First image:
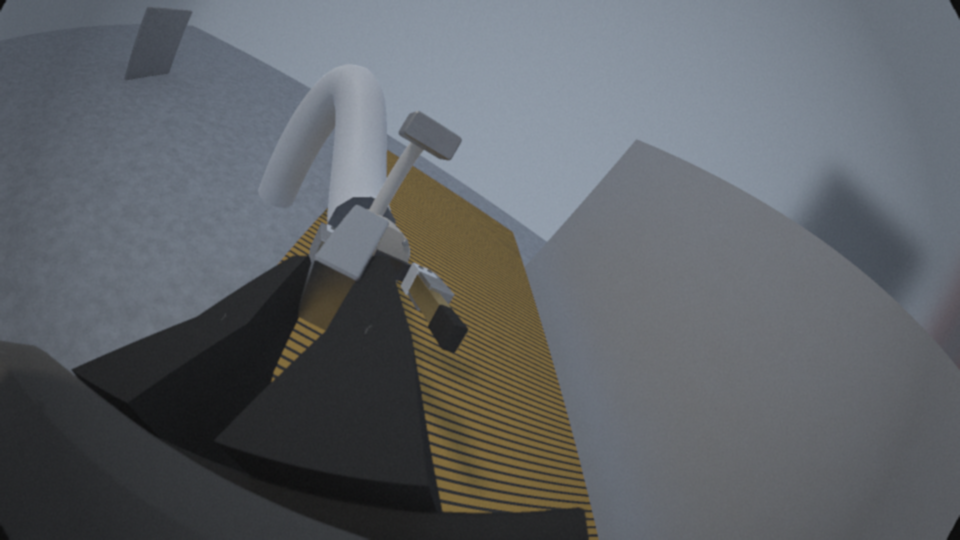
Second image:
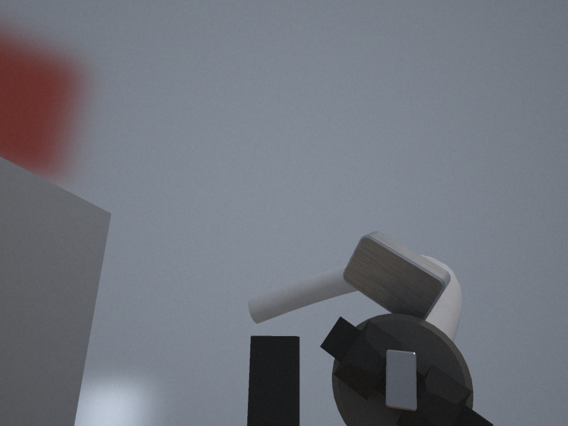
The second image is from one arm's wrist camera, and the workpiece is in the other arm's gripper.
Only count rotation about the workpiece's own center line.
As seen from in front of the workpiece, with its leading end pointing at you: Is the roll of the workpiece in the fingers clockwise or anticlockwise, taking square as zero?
Anticlockwise
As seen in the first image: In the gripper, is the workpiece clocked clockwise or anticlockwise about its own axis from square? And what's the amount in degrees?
31 deg clockwise
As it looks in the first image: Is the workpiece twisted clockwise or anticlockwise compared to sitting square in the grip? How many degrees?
31 deg clockwise
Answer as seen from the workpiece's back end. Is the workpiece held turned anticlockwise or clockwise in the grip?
Clockwise
